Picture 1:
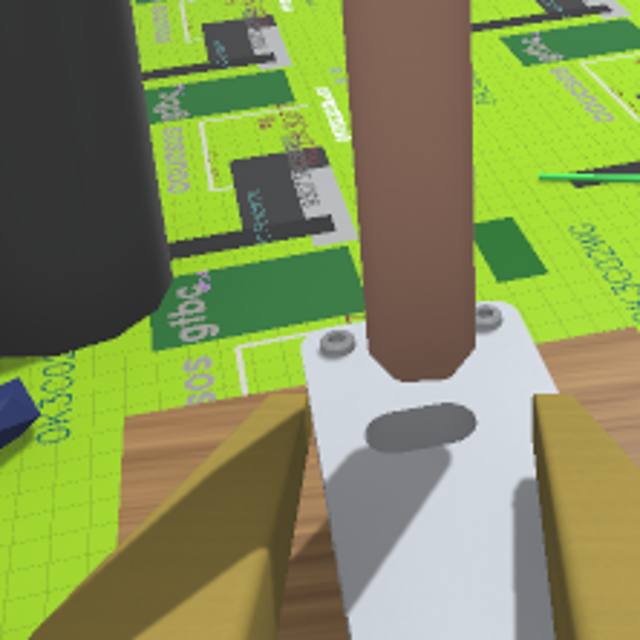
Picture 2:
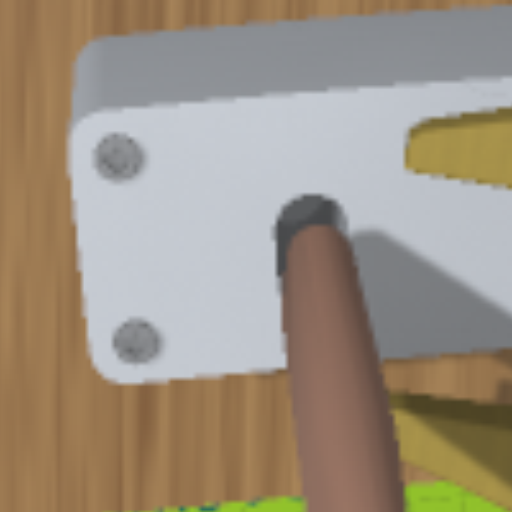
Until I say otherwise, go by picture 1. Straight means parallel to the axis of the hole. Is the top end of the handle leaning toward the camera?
No

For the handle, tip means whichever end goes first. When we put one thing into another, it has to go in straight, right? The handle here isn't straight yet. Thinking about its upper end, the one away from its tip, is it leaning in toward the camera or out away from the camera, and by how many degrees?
Out away from the camera, 2 degrees.

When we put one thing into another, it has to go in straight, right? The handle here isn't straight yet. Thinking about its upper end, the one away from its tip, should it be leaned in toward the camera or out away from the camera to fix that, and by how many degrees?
In toward the camera, 2 degrees.

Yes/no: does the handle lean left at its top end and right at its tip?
no

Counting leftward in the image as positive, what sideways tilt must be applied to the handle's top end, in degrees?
2°

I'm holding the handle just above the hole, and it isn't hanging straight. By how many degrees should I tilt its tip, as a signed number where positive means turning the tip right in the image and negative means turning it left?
2°

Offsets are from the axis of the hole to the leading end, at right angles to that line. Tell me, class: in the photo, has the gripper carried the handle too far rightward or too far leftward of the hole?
It has carried it too far rightward.

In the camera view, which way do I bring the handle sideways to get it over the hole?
To the left

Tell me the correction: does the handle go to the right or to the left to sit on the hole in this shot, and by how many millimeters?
To the left, 0.9 millimeters

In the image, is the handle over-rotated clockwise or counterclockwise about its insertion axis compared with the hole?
clockwise
